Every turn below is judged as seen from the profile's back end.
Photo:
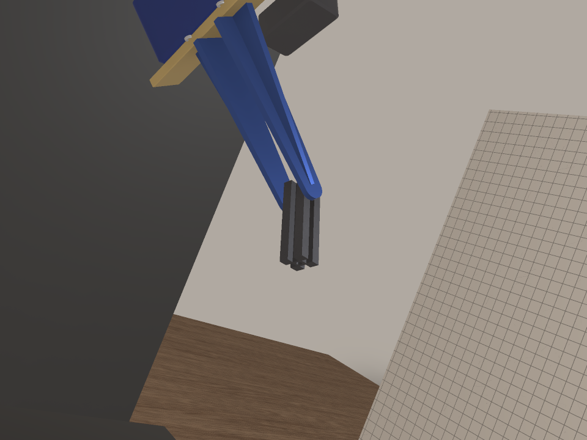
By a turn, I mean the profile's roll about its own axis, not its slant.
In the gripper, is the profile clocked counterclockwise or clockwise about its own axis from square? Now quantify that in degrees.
13 degrees counterclockwise
